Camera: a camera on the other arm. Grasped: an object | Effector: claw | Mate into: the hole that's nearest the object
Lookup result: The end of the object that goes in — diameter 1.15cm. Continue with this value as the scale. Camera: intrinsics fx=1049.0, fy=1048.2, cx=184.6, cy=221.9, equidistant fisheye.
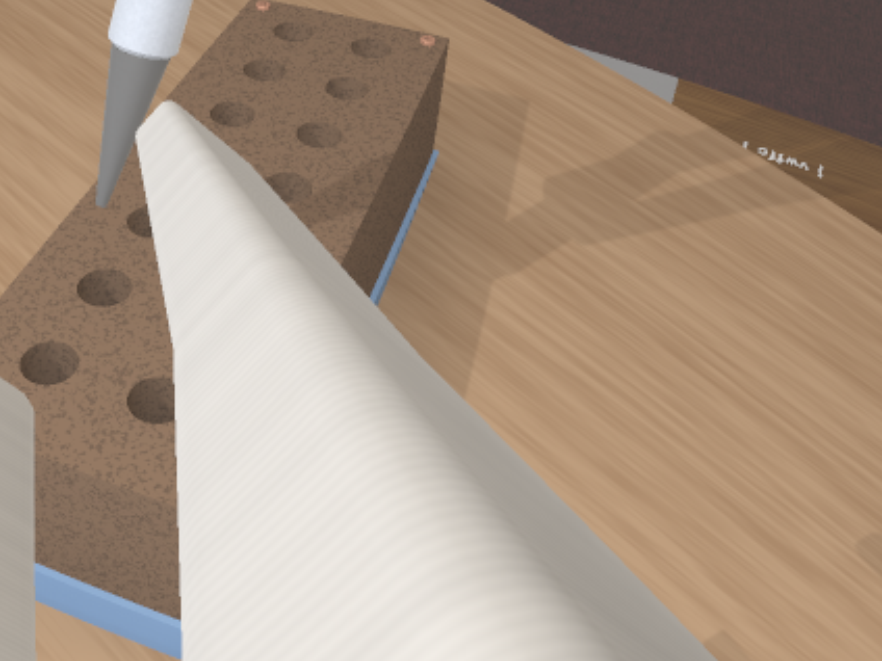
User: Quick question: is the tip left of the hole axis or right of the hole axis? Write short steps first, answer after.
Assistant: Tip at (101, 204), hole at (104, 287)
Gap along the axis ≈ 24.0 mm
Pushed straight in, it lands at (108, 292)
Its miss has a component of 3.9 px right
Scale that way ≈ 4.69 px/mm
Offset = 3.9 / 4.69 = 0.8 mm
Final answer: Right
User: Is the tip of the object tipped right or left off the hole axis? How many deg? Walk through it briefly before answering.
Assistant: Tip at (101, 204)
30 mm back along its center line: (137, 64)
If it were straight, that would be at (90, 75)
The difference has a component of 48.6 px right
At about 5.45 px/mm, that's 48.6 / 5.45 = 8.9 mm
Its tail end leans asin(8.9 / 30) = 17° that way, so its tip points left
Final answer: 17° left
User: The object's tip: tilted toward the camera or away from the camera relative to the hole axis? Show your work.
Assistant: If it were straight, the object would be seen about 52° from end-on
It's seen about 64° from end-on
Its tail end leans 64 - 52 = 12° away from the camera, so its tip points toward the camera
Final answer: Toward
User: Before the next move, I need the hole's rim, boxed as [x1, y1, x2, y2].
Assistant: [76, 268, 132, 306]
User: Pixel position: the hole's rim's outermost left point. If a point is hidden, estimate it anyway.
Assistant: (76, 289)
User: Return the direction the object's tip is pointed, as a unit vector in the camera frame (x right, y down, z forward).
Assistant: [-0.26, 0.87, 0.43]
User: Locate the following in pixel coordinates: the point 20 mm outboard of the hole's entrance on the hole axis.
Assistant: (97, 215)
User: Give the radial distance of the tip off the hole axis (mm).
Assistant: 2.0
